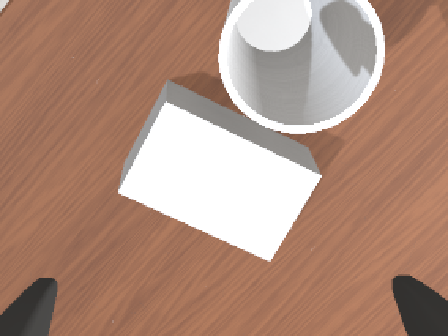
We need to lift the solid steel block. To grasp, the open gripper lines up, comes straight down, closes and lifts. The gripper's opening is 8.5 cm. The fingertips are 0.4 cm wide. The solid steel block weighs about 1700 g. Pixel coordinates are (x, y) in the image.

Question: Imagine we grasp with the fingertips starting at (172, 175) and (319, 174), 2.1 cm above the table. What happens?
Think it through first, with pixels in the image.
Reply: Way in: a finger hits the solid steel block at (170, 187).
Answer: A finger hits the solid steel block on the way in.
